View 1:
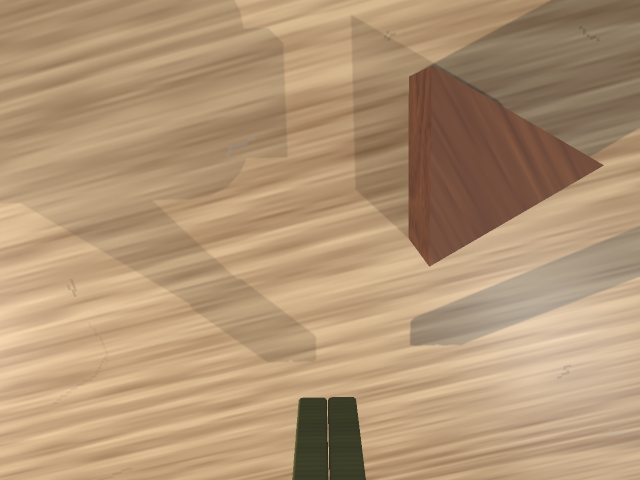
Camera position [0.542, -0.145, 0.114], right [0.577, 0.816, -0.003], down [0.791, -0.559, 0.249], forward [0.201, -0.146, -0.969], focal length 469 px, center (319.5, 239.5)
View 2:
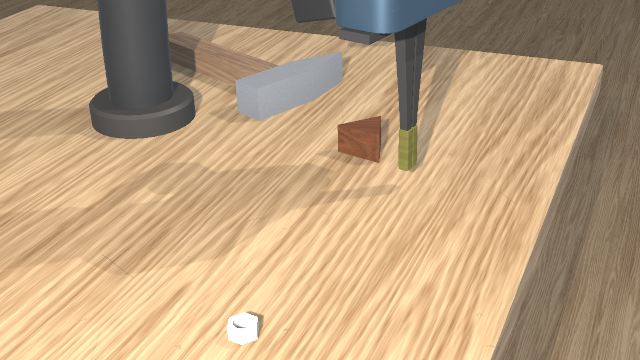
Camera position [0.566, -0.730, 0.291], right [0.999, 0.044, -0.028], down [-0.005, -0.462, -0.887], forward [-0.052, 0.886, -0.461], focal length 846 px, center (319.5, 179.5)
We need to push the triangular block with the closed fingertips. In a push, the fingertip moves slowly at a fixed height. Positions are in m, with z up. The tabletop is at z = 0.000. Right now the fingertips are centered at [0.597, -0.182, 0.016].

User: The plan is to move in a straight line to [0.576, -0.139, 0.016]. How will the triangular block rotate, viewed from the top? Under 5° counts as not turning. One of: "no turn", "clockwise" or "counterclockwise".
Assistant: no turn

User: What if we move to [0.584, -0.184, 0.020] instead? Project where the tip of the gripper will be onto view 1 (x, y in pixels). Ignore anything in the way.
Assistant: [290, 380]
